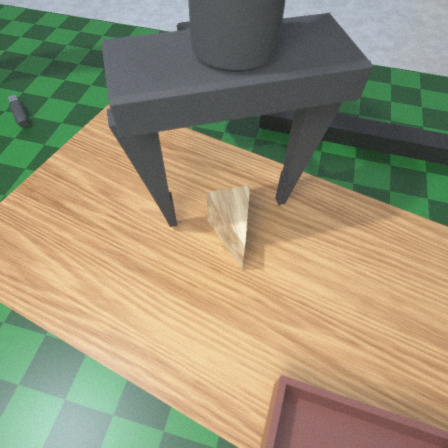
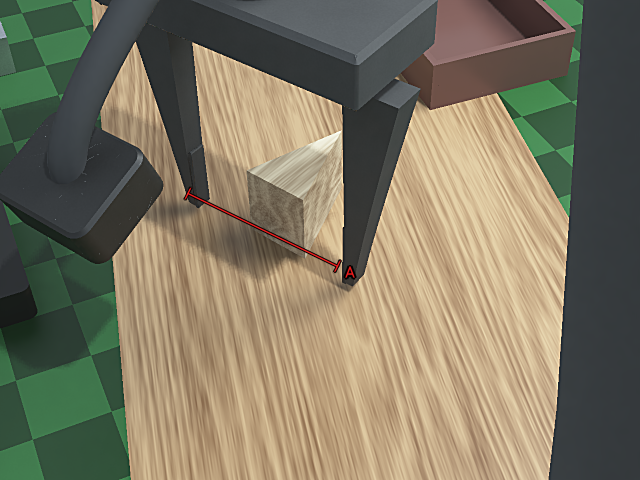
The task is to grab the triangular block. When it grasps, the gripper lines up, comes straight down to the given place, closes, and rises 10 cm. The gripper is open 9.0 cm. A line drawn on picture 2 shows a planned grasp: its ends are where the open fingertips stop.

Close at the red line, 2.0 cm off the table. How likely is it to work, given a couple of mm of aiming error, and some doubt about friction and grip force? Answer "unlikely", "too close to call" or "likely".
unlikely
